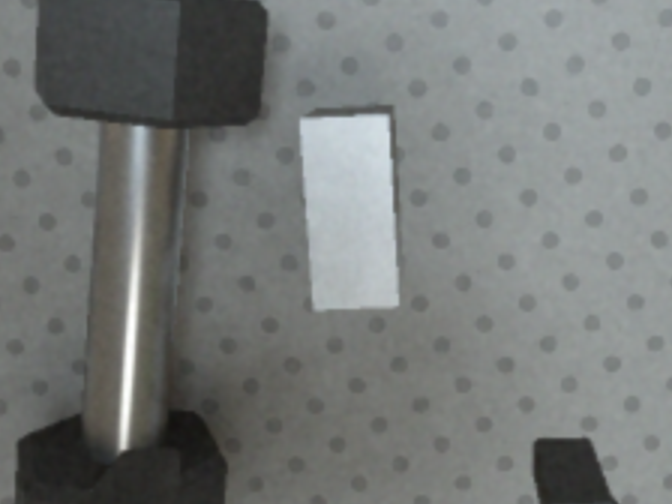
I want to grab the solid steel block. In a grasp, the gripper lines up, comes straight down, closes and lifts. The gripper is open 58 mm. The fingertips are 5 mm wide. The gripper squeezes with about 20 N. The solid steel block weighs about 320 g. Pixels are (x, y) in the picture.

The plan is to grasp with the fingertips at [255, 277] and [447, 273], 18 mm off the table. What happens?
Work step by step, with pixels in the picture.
Way in: clear.
The fingers overlap it by 13 mm from their tips.
Width at the pads: 24 mm
Once gripped, the pads press on it head-on.
Weight: about 320 g
Center of mass: [355, 203], 22 mm horizontally from the middle of where it's gripped
The pads can hold that.
Answer: It's held firmly, and lifts cleanly.
